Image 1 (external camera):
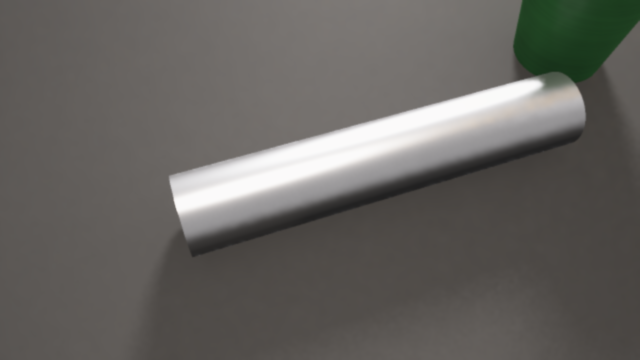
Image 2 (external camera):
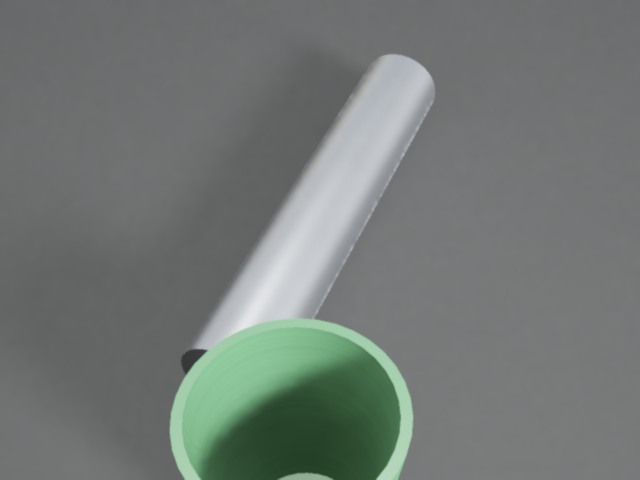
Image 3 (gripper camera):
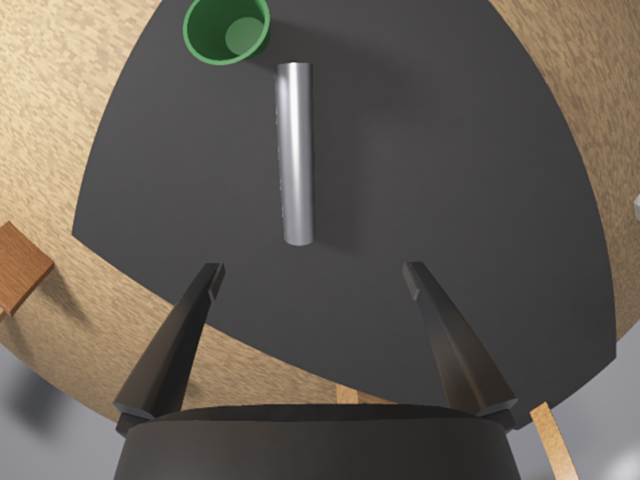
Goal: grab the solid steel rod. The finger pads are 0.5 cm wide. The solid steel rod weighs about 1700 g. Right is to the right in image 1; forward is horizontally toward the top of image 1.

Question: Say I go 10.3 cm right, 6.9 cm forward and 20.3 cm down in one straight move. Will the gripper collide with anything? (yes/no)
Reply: yes
